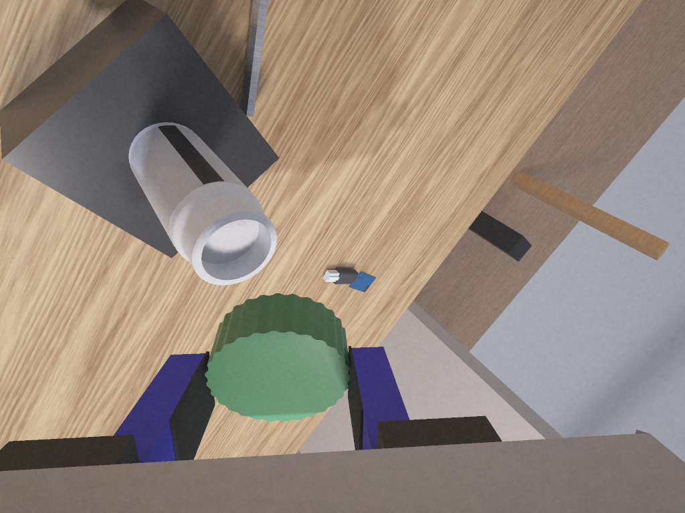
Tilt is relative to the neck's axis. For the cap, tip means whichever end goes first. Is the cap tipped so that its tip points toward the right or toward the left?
Its tip points toward the right.

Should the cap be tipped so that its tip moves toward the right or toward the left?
Its tip should move toward the left.

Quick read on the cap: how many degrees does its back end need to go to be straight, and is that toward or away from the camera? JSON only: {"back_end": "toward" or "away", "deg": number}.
{"back_end": "away", "deg": 18}

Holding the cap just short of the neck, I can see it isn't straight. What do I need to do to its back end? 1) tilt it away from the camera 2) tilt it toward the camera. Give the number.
1

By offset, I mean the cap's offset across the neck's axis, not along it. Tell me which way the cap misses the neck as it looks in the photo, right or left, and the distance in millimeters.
Left, 5 millimeters

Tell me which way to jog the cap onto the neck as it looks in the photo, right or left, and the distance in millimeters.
Right, 5 millimeters

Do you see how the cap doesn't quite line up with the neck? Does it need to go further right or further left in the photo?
It needs to go further right.
